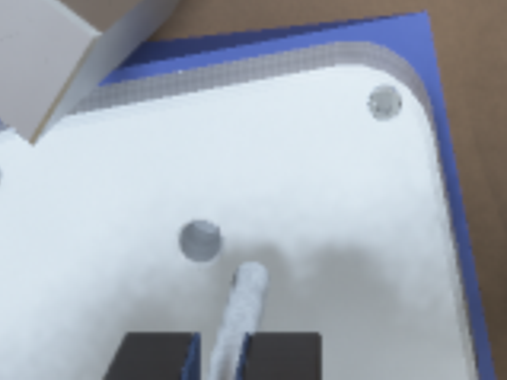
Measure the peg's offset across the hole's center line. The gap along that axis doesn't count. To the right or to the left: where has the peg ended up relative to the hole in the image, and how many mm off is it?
To the right, 8.0 mm
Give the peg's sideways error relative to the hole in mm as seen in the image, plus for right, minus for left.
+8.0 mm
